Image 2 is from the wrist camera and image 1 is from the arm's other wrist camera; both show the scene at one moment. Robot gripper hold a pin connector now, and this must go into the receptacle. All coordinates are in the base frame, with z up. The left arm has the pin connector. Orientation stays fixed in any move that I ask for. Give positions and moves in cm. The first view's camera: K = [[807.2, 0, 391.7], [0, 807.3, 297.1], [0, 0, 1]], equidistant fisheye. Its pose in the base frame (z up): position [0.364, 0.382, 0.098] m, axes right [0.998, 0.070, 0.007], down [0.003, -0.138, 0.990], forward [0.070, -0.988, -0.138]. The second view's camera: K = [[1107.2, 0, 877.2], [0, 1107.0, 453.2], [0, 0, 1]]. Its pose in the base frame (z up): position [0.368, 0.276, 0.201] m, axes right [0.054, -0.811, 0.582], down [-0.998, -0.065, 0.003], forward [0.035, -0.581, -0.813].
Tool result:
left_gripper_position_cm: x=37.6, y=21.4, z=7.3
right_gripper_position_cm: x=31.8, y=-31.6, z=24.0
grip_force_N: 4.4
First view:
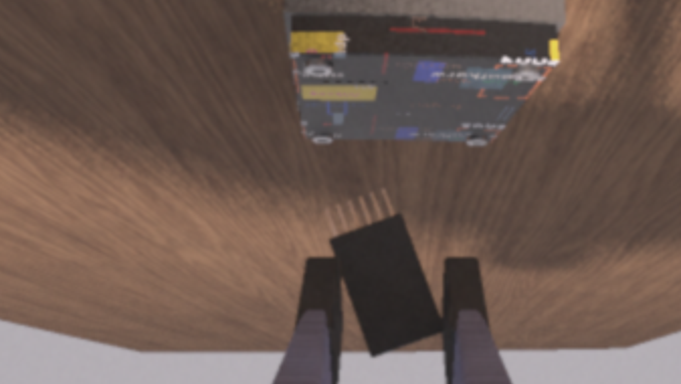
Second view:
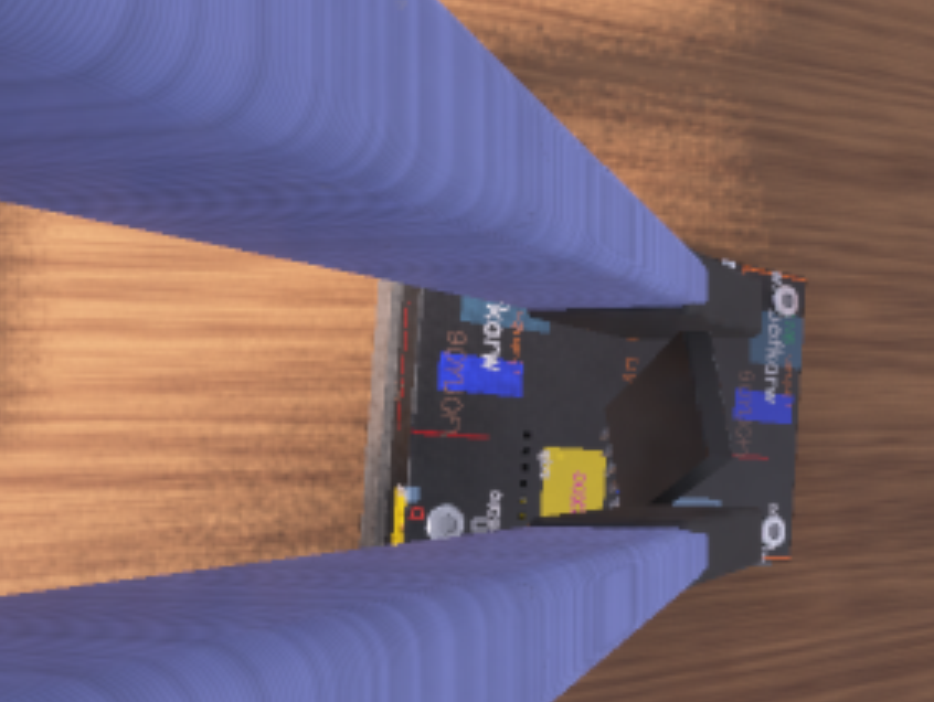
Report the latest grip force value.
4.4 N
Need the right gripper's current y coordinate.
-31.6 cm
